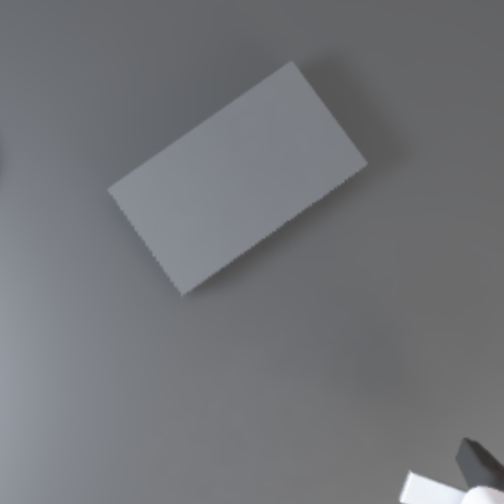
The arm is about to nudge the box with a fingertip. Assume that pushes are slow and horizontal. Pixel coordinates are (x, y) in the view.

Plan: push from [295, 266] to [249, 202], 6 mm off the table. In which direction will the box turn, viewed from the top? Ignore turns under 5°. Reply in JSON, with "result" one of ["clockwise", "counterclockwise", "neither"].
{"result": "neither"}

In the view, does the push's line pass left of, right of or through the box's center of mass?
Through it

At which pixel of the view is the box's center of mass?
[236, 179]

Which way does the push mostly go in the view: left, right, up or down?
up
